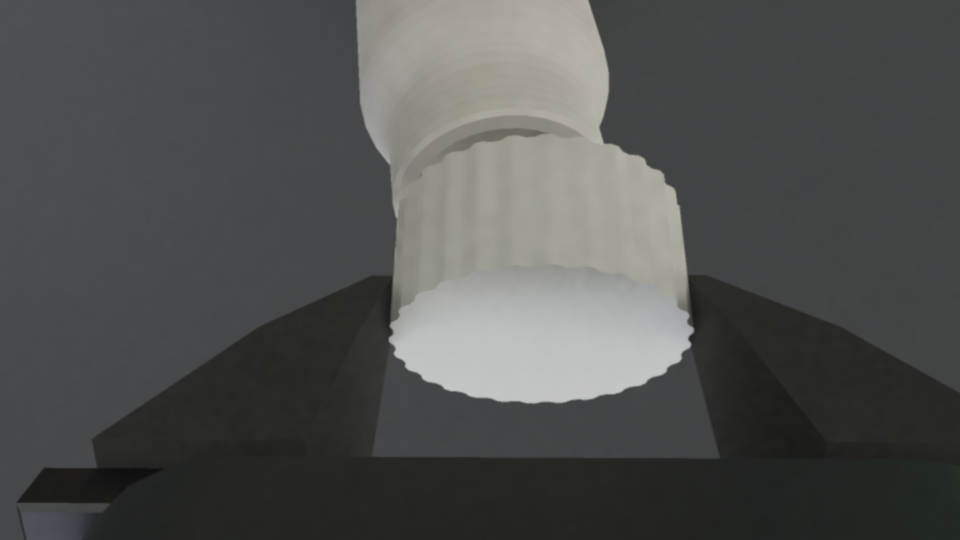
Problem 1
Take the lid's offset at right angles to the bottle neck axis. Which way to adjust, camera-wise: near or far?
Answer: Far.

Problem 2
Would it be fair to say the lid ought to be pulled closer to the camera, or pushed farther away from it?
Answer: pushed

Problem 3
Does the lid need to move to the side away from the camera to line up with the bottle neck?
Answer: Yes

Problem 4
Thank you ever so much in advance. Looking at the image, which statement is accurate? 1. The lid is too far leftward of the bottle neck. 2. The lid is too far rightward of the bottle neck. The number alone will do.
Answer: 2

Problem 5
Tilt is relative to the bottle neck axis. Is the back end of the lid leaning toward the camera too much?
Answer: No

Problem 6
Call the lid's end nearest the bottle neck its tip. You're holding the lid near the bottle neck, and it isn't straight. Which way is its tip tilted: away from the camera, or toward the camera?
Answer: toward

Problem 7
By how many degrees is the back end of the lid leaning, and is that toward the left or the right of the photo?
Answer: 8°, toward the left.
